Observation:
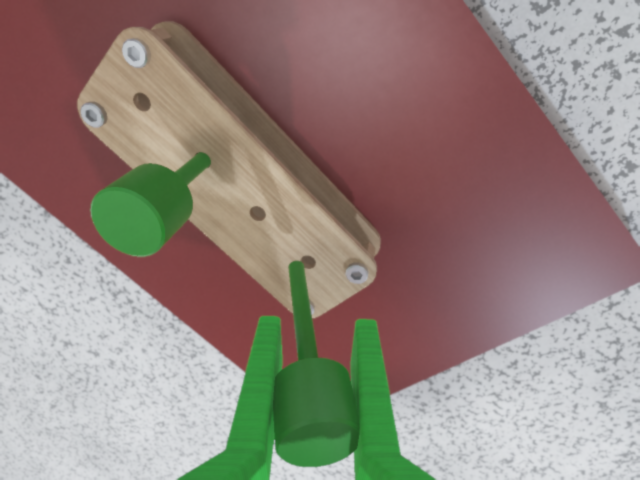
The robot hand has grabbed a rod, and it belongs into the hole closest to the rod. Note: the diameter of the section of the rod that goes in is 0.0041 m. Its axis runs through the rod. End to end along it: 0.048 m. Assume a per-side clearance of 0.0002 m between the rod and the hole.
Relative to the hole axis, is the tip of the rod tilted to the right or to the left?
Left
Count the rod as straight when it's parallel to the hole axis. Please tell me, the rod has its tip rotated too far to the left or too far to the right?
Too far to the left.
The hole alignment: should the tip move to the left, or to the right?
Right
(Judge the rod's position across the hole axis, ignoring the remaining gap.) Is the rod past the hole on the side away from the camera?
No
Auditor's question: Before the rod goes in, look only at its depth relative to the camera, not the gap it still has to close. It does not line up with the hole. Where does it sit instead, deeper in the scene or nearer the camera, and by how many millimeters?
Nearer the camera, 3.0 mm
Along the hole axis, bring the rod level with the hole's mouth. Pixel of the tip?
(303, 250)
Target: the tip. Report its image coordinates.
(296, 266)
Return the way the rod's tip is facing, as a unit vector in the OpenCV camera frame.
[-0.14, -0.57, 0.81]
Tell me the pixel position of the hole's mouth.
(308, 262)
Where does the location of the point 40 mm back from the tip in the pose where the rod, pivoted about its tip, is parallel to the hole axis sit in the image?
(242, 393)
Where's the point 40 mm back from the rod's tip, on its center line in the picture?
(314, 404)
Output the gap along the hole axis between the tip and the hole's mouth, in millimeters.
7.8 mm
